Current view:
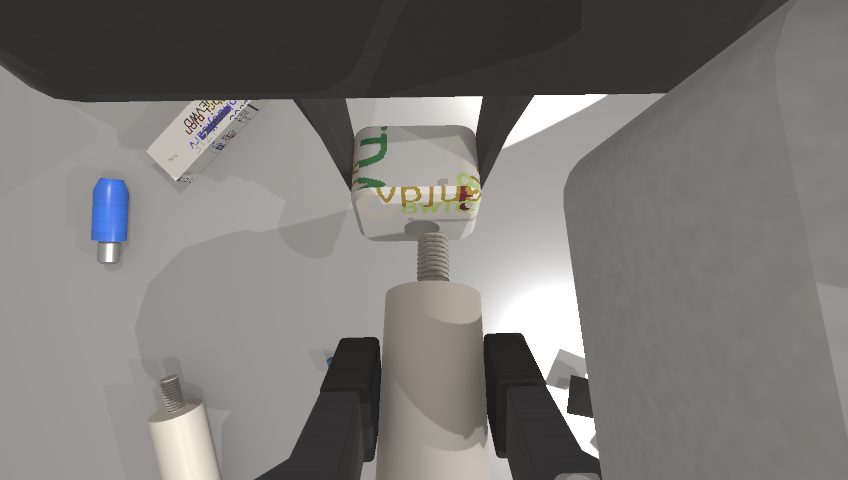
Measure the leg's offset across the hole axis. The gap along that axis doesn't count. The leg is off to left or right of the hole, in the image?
Right
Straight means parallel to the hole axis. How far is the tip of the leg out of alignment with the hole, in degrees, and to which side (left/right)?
2 degrees, right
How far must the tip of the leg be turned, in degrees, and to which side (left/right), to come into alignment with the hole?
2 degrees, left
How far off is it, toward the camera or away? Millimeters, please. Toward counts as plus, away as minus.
-4 mm
